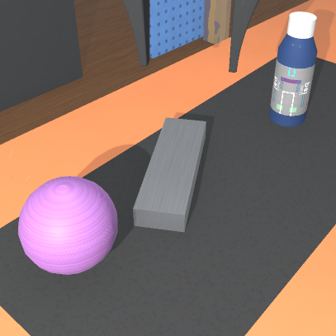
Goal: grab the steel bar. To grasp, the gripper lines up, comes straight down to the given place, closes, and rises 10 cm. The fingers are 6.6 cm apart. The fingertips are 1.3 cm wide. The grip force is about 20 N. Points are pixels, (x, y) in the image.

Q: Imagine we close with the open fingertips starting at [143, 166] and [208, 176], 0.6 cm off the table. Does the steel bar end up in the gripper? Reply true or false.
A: true
